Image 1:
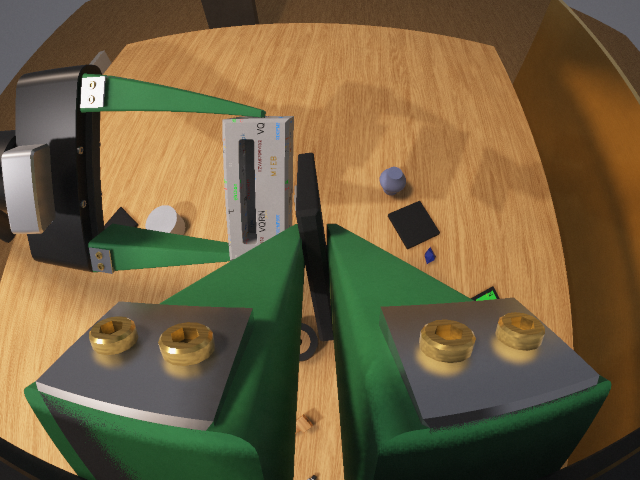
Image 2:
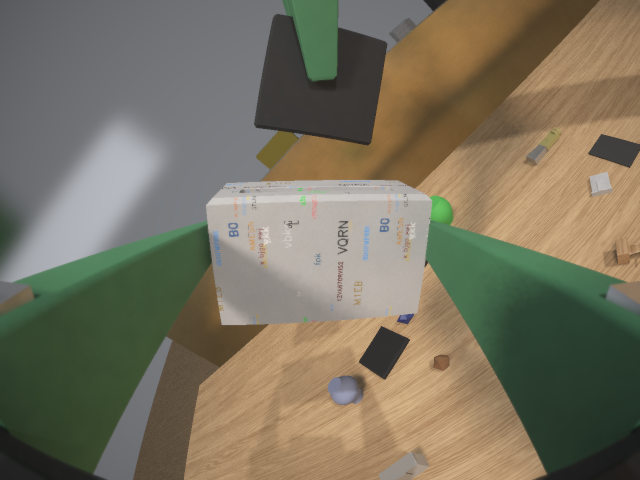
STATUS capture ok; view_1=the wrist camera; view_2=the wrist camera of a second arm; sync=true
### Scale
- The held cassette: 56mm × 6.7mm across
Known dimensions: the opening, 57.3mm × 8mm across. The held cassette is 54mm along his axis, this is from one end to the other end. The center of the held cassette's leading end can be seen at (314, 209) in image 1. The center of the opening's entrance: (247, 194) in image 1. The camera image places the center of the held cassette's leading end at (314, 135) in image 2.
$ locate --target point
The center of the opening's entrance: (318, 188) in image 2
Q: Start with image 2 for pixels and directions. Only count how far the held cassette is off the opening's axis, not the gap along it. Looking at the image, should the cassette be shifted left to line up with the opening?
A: No
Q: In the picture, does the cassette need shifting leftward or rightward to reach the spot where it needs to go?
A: It needs shifting rightward.
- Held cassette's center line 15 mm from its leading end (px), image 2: (319, 104)
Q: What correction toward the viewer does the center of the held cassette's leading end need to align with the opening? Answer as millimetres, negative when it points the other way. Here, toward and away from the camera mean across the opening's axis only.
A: 34.3
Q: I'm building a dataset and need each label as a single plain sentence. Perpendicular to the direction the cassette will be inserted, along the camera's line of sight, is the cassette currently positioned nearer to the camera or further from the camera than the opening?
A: It is positioned further from the camera.
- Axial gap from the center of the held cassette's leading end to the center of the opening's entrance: 18.7 mm
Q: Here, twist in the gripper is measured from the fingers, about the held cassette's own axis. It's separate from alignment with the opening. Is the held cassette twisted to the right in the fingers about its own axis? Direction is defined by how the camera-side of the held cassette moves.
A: Yes
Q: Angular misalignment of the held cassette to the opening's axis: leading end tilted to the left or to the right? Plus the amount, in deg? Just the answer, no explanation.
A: 9 degrees left
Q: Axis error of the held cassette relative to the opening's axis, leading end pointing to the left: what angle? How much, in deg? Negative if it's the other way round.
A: 9
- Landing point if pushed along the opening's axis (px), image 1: (313, 198)
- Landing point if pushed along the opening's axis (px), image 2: (313, 175)
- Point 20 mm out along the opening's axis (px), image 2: (318, 134)
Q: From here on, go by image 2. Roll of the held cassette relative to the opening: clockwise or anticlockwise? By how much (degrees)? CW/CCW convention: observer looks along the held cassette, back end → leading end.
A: 9 degrees anticlockwise
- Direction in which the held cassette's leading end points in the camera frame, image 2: [-0.16, 0.94, 0.29]
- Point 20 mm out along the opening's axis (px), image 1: (239, 206)
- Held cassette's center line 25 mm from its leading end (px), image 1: (316, 239)
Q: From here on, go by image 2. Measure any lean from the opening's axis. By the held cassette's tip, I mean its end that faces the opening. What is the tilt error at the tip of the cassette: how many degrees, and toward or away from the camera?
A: 2° toward the camera
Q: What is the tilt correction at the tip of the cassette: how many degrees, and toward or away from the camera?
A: 2° away from the camera
